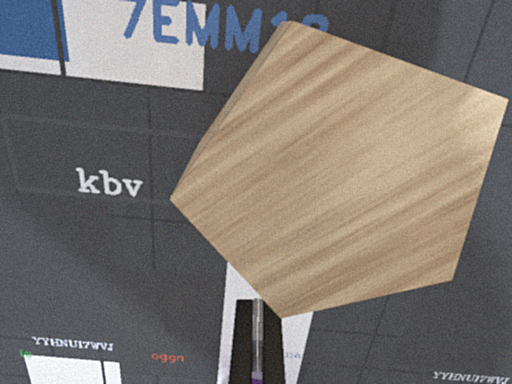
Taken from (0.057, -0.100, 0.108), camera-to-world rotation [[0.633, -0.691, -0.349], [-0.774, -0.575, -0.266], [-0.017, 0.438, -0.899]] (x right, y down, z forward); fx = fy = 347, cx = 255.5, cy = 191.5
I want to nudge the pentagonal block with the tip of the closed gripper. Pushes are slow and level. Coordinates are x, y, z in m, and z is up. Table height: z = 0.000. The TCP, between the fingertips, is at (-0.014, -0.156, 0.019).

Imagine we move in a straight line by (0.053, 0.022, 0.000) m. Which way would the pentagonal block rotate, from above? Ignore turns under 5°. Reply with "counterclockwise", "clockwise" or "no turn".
no turn
